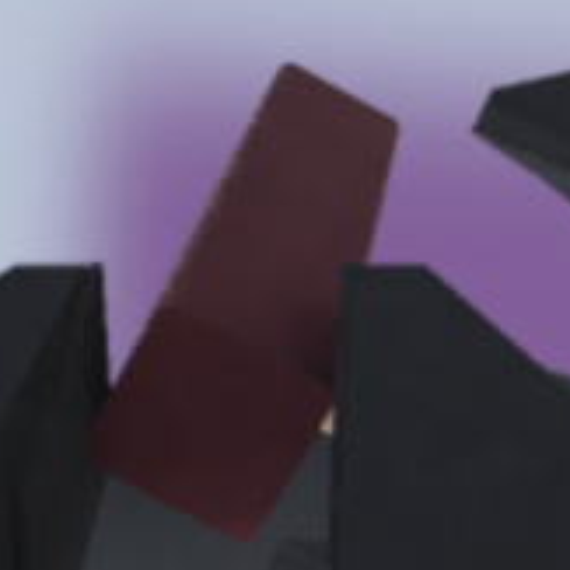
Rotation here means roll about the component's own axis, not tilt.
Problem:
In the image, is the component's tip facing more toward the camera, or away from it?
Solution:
Away

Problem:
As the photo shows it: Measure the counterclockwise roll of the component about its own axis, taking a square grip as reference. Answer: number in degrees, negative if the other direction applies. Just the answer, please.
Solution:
-29
